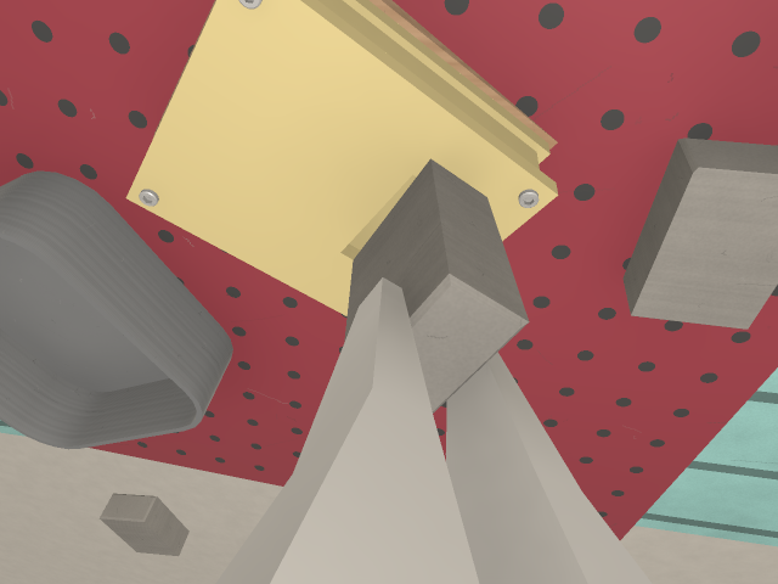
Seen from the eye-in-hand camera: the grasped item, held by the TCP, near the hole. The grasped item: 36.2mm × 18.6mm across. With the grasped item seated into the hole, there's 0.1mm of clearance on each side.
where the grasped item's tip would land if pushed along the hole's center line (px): [419, 212]
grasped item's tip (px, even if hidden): [417, 227]
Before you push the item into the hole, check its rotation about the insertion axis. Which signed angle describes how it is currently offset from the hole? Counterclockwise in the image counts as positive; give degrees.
+2°
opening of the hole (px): [400, 232]
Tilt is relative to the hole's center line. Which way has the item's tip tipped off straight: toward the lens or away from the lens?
Away from the lens, by 12°.
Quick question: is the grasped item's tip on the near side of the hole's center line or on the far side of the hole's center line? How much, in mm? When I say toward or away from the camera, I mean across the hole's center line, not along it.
8.2 mm to the near side
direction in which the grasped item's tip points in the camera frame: [0.00, -0.57, 0.82]
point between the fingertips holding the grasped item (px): [425, 319]
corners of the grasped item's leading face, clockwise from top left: [431, 163], [480, 196], [405, 284], [359, 257]
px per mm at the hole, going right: 3.4
